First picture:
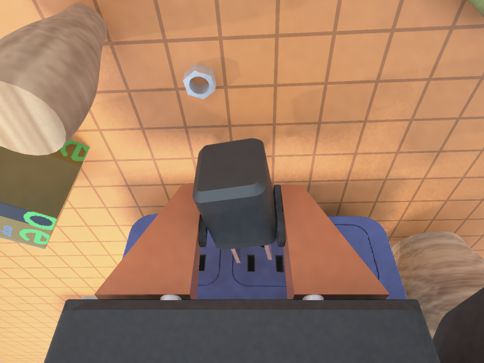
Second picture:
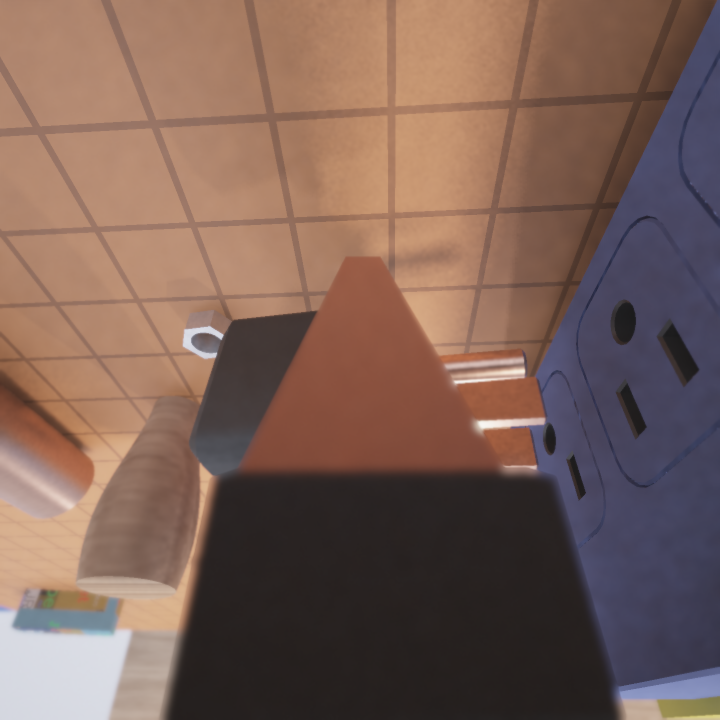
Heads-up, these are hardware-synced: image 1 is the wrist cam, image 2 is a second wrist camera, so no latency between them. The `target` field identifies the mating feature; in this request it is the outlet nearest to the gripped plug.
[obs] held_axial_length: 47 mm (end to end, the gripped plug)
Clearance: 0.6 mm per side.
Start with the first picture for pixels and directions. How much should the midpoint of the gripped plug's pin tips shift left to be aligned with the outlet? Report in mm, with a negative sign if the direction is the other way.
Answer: -5.0
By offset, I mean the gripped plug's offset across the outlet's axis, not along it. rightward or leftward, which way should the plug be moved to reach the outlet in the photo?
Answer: rightward
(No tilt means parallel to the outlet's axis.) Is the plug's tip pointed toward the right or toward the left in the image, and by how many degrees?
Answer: Toward the right, 12°
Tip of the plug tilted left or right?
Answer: Right
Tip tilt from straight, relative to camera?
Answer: 2° toward the camera.
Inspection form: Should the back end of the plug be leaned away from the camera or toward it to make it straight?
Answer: The back end should be leaned 2° toward the camera.
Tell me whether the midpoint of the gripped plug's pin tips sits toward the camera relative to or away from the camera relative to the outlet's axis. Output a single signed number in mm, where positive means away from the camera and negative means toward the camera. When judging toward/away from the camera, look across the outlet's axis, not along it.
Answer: -4.0
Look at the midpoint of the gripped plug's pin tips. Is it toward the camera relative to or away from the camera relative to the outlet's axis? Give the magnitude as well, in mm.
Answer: Toward, 4.0 mm
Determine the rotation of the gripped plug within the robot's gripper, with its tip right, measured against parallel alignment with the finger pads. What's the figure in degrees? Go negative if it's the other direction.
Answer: 12
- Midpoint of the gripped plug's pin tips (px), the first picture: [254, 243]
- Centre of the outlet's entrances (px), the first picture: [264, 252]
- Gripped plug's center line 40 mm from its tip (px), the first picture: [232, 178]
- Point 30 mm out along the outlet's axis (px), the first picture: [269, 215]
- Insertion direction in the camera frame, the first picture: [0.00, 0.65, 0.76]
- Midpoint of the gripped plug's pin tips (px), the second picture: [532, 395]
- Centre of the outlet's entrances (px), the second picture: [637, 352]
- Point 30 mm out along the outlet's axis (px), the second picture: [423, 353]
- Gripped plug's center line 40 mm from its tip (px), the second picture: [271, 413]
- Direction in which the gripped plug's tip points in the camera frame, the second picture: [0.98, -0.09, -0.19]
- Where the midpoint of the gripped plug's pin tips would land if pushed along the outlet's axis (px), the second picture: [629, 395]
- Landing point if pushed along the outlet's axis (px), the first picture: [253, 259]
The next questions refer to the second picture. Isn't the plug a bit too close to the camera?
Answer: No
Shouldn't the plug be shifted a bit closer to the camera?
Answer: Yes
